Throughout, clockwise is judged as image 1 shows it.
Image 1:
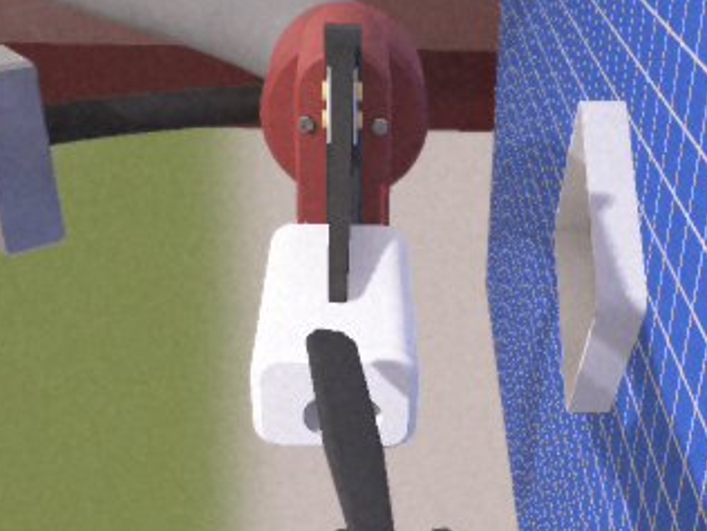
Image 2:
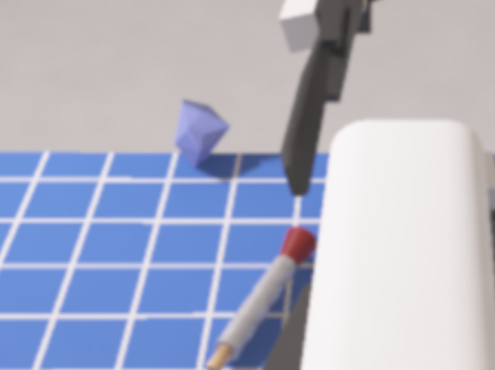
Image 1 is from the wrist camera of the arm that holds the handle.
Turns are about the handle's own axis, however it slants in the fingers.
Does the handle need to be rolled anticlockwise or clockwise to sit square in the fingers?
anticlockwise
